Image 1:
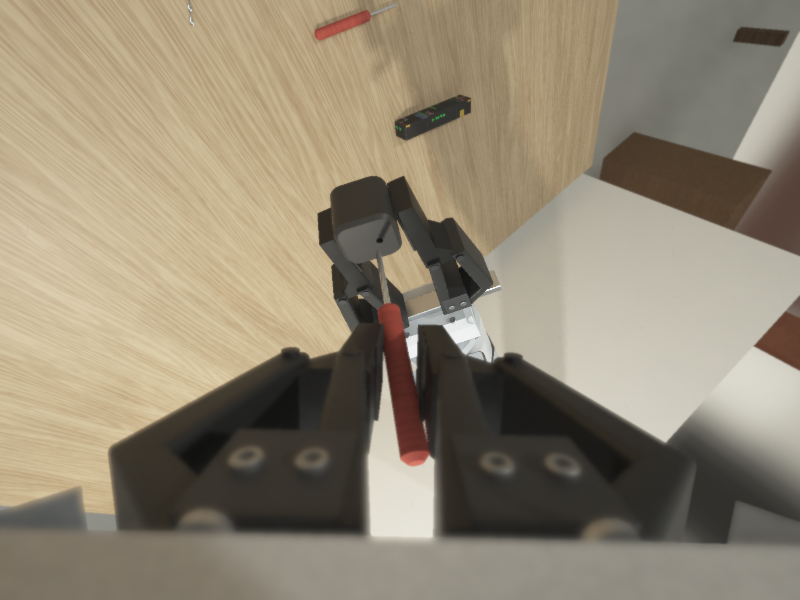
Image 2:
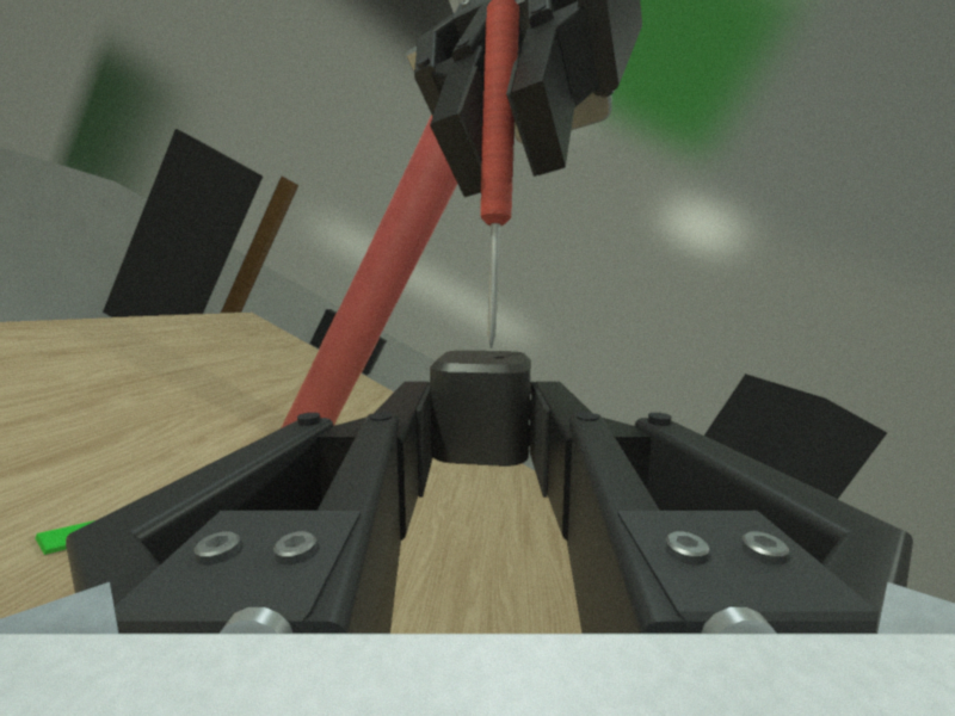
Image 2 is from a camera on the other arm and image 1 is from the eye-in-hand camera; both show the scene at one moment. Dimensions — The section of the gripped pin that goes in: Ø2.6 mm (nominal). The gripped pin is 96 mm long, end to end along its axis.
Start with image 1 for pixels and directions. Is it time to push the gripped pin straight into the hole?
No. Tilt the gripped pin's tail end 6° further from the camera, pivoting on its tip. Move the gripped pin 1.7 mm to the right and 2.3 mm nearer to the camera. Then slide it straight in.
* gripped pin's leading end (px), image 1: (377, 249)
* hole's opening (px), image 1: (379, 240)
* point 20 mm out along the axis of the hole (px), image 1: (385, 273)
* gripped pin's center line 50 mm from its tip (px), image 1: (393, 335)
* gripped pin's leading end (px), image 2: (491, 348)
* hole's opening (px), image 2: (498, 357)
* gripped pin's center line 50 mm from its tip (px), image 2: (497, 173)
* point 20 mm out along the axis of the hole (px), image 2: (499, 289)
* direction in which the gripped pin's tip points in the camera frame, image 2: [-0.03, 1.00, 0.07]
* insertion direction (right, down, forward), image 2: [0.00, 0.98, 0.17]
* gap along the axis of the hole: 3.0 mm
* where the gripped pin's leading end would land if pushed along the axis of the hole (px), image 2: (491, 358)
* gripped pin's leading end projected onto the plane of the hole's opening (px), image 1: (376, 244)
